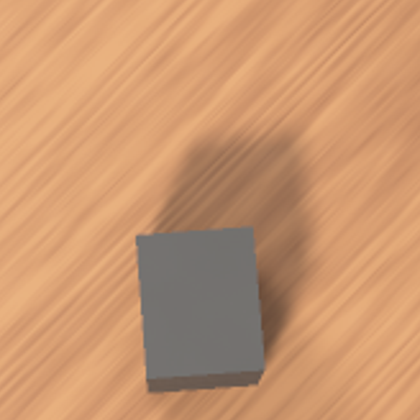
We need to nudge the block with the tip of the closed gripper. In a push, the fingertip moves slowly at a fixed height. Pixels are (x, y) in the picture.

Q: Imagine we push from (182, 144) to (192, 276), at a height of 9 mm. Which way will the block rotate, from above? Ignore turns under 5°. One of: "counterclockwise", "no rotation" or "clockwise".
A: no rotation

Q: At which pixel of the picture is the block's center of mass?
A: (198, 312)

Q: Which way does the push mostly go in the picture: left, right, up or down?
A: down
